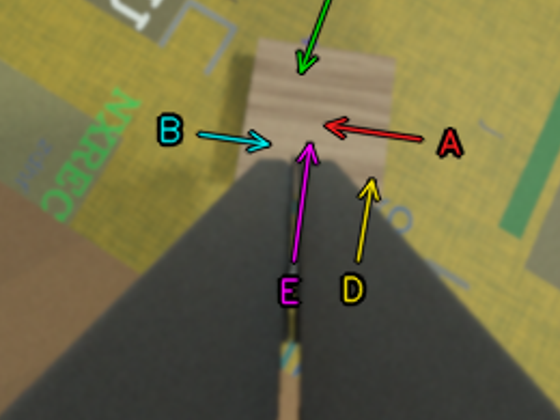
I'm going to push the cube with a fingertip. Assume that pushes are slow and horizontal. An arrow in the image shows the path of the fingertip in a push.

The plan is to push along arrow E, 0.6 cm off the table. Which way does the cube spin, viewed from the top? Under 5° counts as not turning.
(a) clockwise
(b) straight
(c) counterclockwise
b
